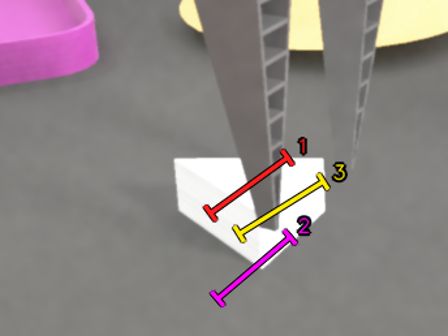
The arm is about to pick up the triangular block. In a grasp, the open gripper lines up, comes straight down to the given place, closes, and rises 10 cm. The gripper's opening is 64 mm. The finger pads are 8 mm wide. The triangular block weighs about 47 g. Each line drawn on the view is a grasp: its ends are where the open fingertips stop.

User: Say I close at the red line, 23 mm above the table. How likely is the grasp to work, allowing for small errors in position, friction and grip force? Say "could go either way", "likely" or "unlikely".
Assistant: likely
